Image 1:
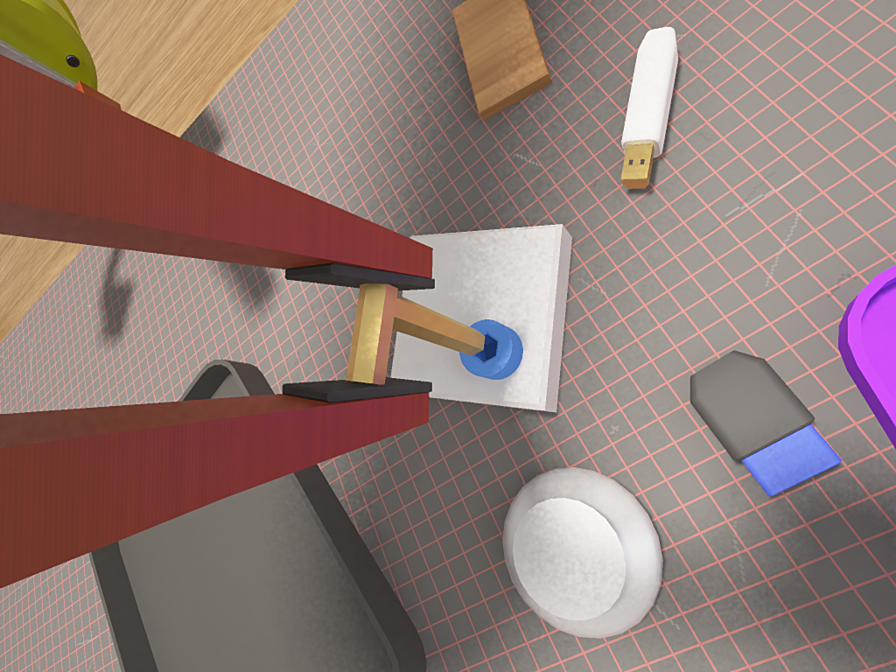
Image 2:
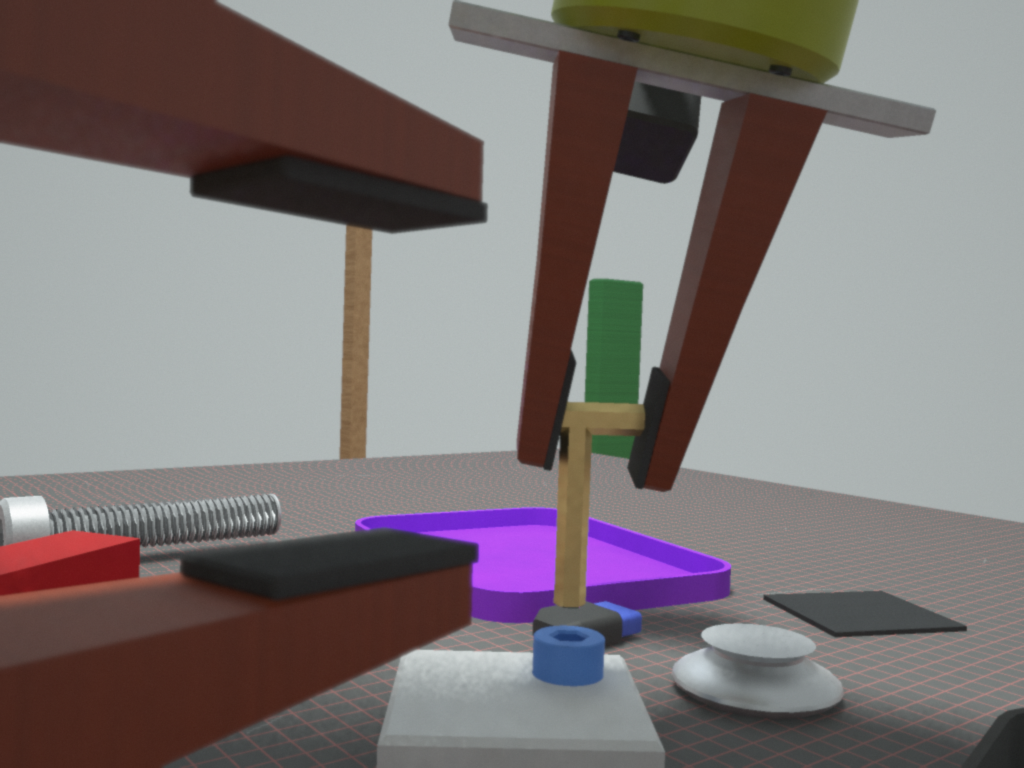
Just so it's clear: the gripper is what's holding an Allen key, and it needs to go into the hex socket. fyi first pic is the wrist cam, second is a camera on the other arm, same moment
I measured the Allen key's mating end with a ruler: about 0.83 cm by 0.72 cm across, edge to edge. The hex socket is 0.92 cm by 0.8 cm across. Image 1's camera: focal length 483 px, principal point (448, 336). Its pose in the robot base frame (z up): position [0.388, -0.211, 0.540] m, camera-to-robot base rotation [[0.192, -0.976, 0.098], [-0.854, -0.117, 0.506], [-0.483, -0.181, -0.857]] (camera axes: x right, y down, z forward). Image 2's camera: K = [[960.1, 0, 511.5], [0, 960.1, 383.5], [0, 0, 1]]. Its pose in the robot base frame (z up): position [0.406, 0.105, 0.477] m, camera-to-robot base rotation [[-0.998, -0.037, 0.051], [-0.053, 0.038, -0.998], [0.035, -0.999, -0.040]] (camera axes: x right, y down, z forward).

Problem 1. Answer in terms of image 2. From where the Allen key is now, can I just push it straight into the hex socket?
Yes. It's lined up and straight, so slide it straight in.
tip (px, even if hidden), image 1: (474, 342)
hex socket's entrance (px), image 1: (484, 347)
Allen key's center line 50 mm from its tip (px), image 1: (373, 303)
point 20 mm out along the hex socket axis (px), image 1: (454, 336)
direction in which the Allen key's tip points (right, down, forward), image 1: [0.48, 0.18, 0.86]
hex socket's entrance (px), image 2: (569, 635)
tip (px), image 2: (569, 605)
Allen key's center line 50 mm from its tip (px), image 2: (576, 413)
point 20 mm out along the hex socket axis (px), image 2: (572, 559)
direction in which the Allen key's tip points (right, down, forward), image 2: [-0.04, 1.00, 0.04]
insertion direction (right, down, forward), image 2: [-0.04, 1.00, 0.04]
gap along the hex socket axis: 8.0 mm
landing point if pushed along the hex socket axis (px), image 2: (568, 635)
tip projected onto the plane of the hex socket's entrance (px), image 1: (485, 346)
